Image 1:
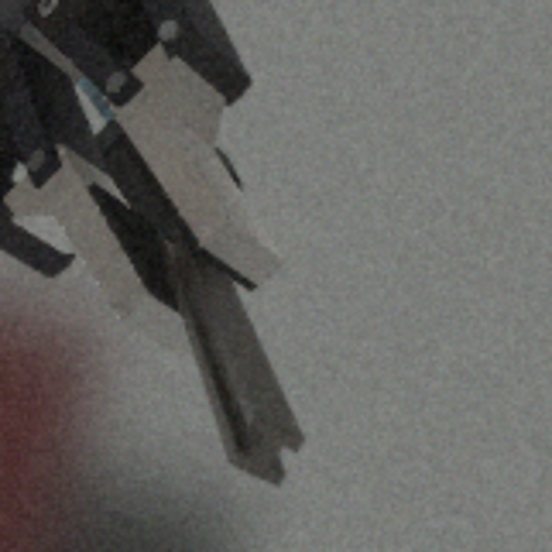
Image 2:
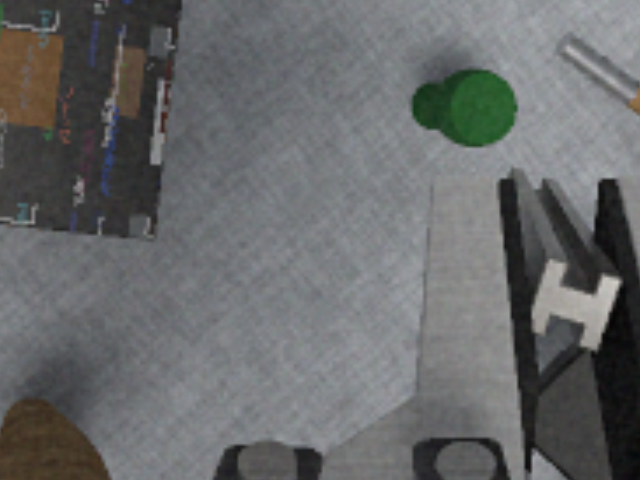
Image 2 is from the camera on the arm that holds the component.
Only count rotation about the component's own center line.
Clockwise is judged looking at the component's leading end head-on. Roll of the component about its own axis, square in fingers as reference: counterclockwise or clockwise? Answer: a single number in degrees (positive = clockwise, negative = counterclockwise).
-17

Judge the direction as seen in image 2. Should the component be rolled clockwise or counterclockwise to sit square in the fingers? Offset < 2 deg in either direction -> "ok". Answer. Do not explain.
Counterclockwise

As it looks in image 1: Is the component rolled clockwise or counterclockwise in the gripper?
Counterclockwise
